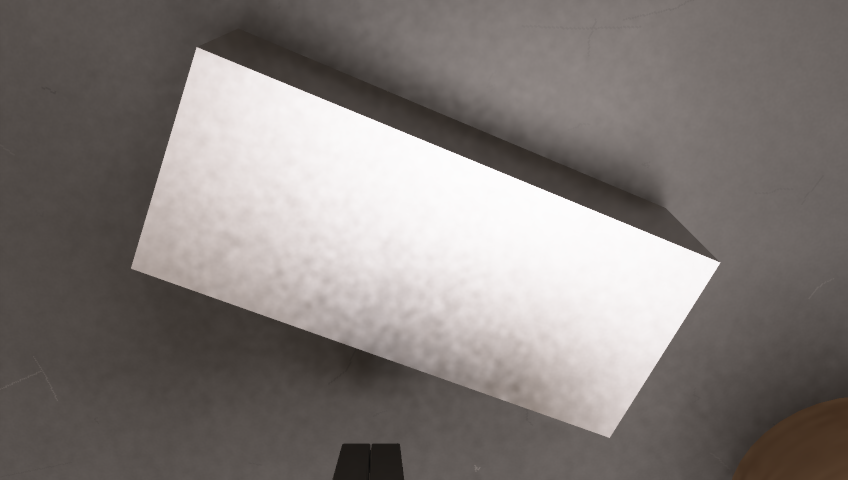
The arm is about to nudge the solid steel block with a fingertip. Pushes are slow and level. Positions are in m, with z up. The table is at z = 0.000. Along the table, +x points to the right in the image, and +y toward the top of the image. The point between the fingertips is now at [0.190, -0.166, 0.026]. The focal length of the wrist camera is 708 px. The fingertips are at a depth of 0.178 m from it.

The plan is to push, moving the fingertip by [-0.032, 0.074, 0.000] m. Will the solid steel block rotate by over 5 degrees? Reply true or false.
true
